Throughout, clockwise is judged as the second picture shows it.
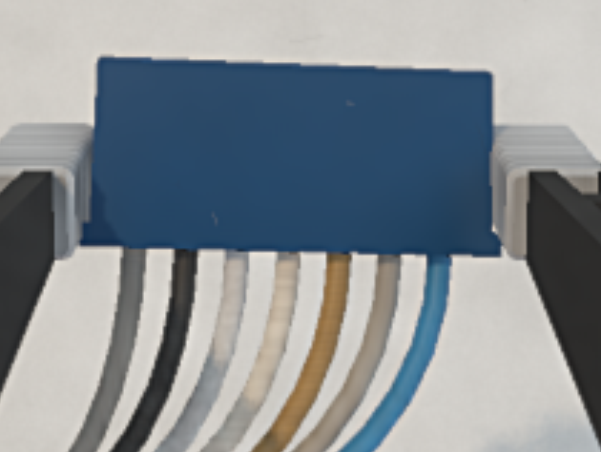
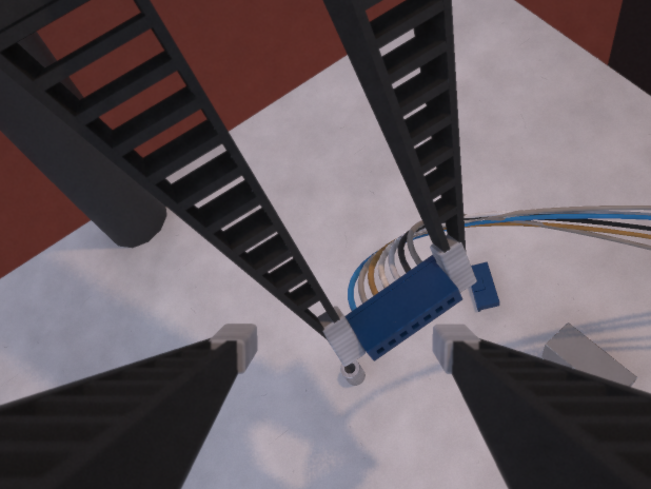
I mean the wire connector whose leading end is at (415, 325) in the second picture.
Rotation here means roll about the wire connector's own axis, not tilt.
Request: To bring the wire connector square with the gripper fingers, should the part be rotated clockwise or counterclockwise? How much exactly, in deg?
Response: 6° clockwise
